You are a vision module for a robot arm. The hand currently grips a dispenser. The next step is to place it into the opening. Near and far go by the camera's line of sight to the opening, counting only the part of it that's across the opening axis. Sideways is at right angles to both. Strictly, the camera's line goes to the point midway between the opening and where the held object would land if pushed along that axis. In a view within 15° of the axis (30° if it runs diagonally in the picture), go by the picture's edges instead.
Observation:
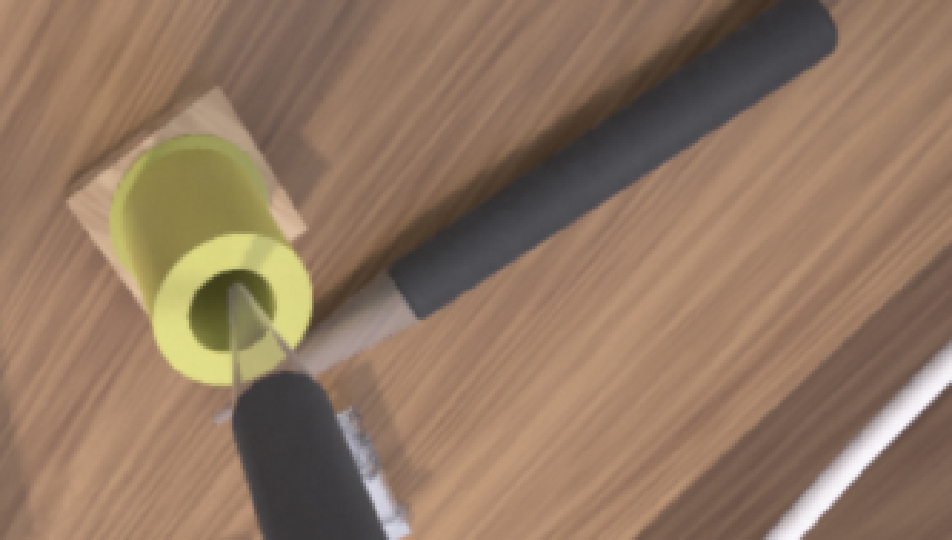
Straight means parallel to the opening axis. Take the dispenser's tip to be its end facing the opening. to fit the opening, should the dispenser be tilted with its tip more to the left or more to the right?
left
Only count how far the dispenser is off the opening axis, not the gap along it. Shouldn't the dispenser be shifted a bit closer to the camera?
No
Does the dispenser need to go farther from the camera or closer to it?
Farther from the camera, by 2.9 mm.
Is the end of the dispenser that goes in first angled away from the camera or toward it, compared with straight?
away
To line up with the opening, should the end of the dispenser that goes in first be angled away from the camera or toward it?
toward
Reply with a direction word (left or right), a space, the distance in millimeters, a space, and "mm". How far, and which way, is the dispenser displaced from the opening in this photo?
right 1.9 mm
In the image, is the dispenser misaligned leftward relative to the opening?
No
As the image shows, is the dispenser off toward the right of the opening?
Yes
